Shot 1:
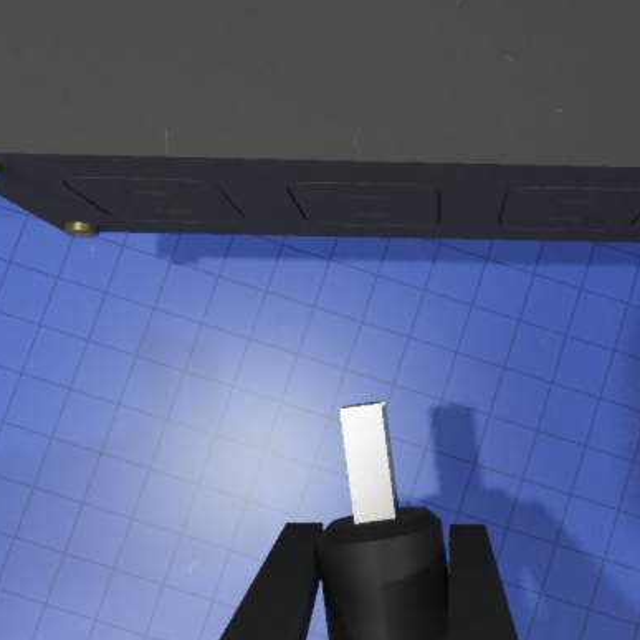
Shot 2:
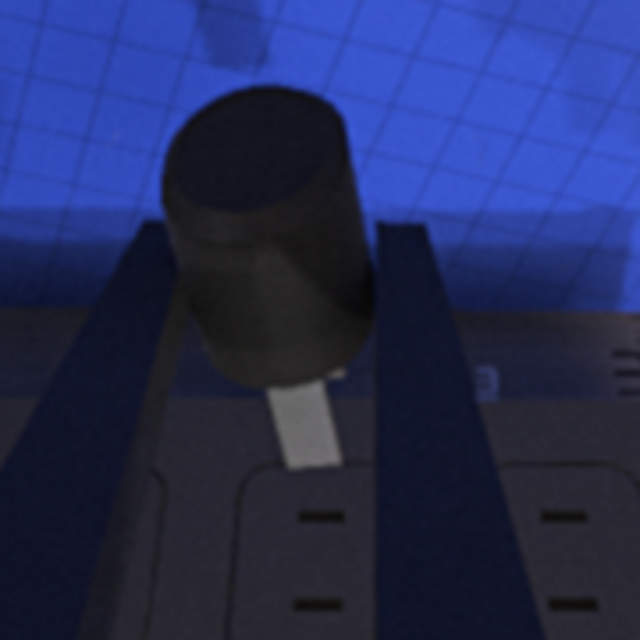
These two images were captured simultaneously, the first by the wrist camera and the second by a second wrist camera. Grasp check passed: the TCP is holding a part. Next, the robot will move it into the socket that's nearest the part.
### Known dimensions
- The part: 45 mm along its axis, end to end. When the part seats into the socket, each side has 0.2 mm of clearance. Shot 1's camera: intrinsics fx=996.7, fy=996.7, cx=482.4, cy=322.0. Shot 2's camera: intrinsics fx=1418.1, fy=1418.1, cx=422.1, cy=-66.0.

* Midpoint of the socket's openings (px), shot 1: [368, 206]
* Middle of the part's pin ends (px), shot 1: [363, 403]
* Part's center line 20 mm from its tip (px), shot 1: [379, 526]
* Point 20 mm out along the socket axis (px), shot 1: [365, 325]
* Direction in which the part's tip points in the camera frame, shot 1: [-0.13, -0.99, 0.06]
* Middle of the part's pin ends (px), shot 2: [317, 417]
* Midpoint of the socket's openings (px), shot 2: [320, 559]
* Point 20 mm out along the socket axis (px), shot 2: [318, 477]
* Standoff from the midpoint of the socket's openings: 32.8 mm
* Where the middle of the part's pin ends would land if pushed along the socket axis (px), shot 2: [319, 559]
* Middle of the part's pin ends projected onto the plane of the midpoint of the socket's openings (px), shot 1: [368, 206]
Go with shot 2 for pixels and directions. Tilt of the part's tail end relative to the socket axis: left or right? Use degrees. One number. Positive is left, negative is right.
8.4
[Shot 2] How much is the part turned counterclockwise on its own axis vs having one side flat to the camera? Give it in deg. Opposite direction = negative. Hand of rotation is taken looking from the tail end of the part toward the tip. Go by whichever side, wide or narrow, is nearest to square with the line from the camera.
-13.7
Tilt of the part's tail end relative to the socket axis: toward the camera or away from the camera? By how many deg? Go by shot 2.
Away, 3.7°
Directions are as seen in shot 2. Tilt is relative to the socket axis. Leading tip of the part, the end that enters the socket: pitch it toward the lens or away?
Away
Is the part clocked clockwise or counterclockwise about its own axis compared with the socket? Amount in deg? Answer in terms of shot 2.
0.0°
